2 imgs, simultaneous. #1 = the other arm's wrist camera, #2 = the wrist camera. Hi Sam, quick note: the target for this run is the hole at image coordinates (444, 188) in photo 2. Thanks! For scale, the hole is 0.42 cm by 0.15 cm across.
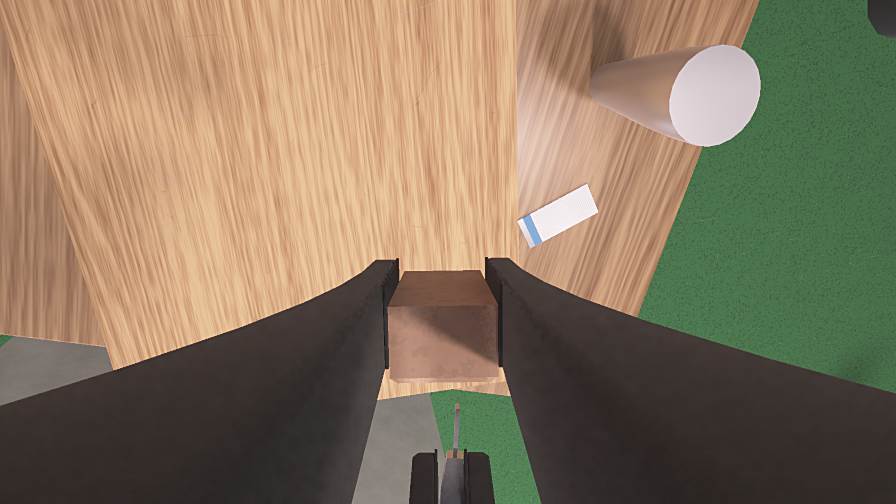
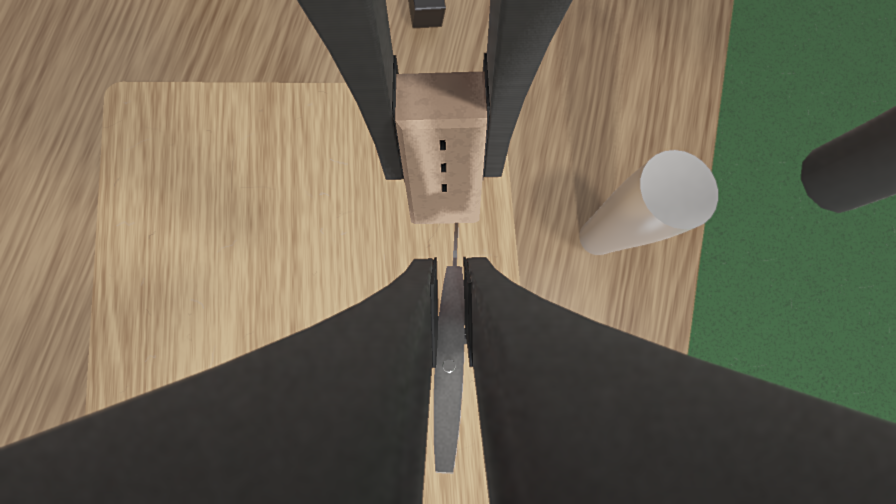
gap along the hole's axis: 14.0 mm
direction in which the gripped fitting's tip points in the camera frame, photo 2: [0.06, -0.90, 0.42]
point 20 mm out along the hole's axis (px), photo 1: [445, 423]
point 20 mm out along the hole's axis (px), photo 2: [445, 252]
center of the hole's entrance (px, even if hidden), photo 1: [444, 346]
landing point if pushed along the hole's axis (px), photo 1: [457, 350]
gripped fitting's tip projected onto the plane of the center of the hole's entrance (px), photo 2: [455, 180]
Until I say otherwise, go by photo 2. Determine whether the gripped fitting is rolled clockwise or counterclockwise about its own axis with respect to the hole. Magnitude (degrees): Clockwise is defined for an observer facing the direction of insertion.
Can't tell exactly from this view: probably between 3° clockwise and 30° counterclockwise. I'd look again from closer, or from another side.
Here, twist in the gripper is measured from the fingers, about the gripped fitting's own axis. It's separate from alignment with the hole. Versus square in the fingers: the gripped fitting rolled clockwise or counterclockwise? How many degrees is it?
Hard to tell from this view: somewhere between 3° clockwise and 30° counterclockwise. I'd look again from closer, or from another side.
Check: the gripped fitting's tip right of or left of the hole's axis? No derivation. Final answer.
right
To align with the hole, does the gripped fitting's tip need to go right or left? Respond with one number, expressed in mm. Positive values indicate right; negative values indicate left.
-3.1
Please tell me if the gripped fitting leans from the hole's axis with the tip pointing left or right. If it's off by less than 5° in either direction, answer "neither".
neither
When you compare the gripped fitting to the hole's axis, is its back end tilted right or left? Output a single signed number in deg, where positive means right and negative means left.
-4
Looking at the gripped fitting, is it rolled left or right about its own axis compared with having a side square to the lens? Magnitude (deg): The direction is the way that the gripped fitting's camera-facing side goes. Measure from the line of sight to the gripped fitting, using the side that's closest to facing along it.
Can't tell exactly from this view: somewhere between 17° left and 16° right. I'd look again from closer, or from another side.
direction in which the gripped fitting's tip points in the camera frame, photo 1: [0.05, -0.99, -0.12]
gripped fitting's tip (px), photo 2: [456, 225]
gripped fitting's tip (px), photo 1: [457, 406]
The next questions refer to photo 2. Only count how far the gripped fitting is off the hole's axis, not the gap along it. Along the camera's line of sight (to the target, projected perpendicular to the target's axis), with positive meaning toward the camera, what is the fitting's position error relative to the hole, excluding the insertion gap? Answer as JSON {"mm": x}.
{"mm": 3.4}
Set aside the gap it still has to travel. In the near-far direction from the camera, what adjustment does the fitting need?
Move it farther from the camera.
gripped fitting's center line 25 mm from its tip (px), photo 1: [452, 501]
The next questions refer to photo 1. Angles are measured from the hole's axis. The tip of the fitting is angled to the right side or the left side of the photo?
It is angled to the right side.
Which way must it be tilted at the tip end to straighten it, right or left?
left
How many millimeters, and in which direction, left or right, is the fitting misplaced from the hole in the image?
3.1 mm, right
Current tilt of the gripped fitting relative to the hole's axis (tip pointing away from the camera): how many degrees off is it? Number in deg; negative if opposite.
0
